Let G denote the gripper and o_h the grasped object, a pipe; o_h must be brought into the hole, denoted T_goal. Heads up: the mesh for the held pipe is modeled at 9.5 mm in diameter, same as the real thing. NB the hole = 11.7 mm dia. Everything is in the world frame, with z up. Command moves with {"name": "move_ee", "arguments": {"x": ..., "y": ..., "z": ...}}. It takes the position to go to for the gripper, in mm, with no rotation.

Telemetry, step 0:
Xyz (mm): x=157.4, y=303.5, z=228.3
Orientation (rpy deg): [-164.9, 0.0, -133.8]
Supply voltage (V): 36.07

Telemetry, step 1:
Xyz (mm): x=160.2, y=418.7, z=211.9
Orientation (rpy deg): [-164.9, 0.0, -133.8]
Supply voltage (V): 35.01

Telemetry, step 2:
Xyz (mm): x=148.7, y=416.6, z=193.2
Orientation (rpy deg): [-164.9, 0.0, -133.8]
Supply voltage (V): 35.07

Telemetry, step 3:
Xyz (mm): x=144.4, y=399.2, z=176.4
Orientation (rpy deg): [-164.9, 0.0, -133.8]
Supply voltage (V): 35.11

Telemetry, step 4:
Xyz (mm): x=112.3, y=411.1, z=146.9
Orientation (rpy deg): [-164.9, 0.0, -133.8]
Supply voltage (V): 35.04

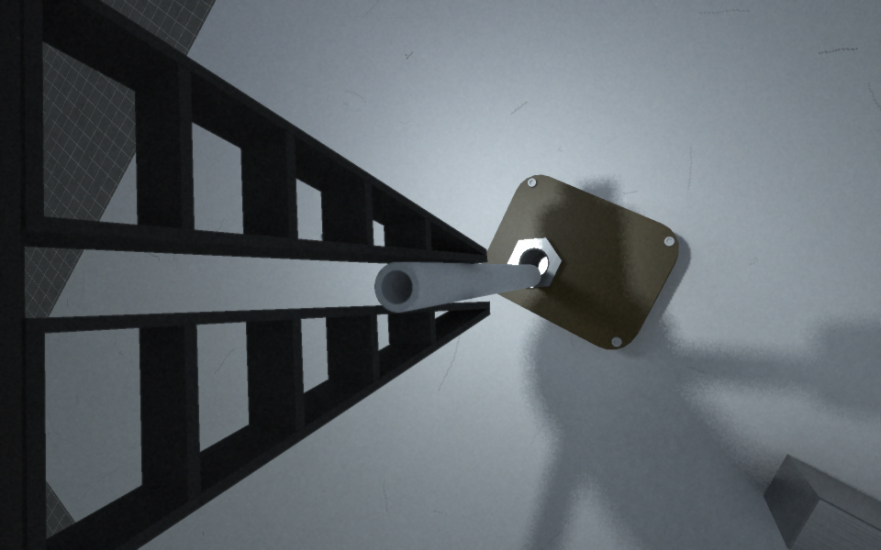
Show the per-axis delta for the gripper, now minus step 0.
x=-45.1, y=107.6, z=-81.4
